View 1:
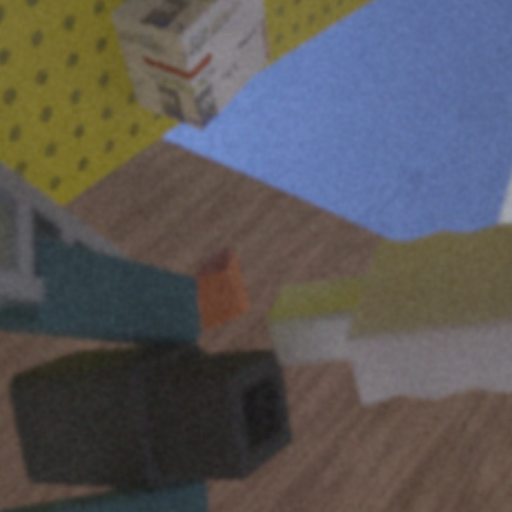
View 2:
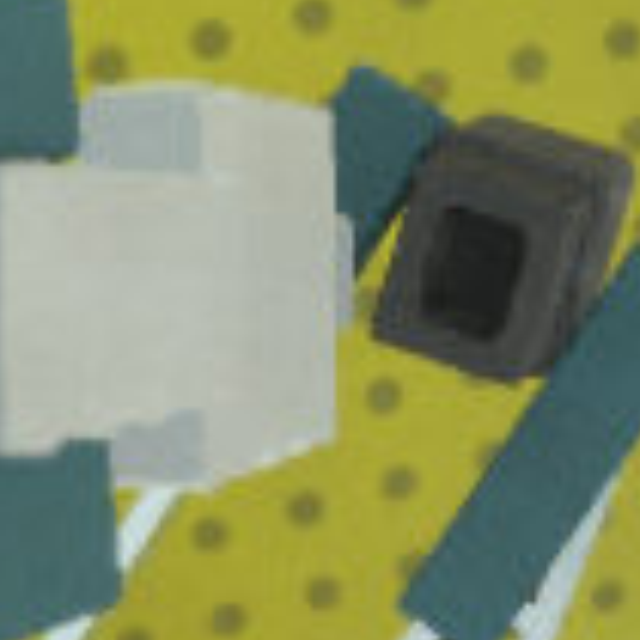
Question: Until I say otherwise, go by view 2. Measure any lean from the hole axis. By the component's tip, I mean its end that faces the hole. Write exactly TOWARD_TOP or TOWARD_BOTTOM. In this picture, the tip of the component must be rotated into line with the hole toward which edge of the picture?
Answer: TOWARD_TOP
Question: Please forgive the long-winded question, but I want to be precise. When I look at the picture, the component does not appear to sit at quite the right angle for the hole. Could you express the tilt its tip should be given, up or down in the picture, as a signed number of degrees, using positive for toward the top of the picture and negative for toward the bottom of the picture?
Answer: +6°
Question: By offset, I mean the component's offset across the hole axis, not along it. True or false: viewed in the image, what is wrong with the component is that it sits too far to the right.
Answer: False
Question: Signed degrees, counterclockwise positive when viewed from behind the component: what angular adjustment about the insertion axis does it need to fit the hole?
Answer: -19
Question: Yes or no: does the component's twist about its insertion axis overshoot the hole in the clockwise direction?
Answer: No
